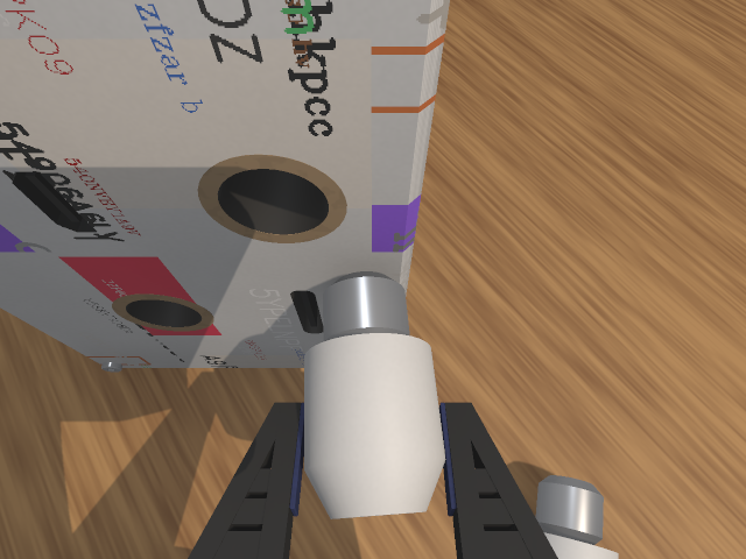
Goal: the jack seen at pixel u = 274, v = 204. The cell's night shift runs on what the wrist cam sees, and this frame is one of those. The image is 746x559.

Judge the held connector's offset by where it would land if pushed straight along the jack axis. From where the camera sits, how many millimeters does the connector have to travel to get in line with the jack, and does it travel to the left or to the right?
15 mm, to the left
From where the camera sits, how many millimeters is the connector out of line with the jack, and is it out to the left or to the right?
15 mm, to the right
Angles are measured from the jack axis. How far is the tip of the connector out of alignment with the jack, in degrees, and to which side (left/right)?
4 degrees, left
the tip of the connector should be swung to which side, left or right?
right
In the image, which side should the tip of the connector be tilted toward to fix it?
Right
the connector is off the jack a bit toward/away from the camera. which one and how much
away, 22 mm
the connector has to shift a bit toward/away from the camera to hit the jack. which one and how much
toward, 22 mm
